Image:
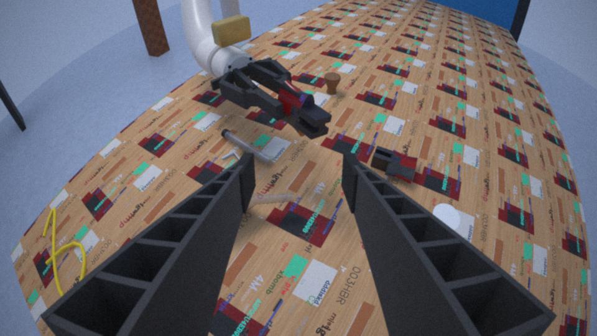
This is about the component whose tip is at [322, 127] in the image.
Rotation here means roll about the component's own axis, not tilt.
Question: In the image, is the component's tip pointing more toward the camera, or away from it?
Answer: Toward
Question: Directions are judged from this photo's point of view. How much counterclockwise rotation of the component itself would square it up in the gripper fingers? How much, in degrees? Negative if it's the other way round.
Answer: 12.6
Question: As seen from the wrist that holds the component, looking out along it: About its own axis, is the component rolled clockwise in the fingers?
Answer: No
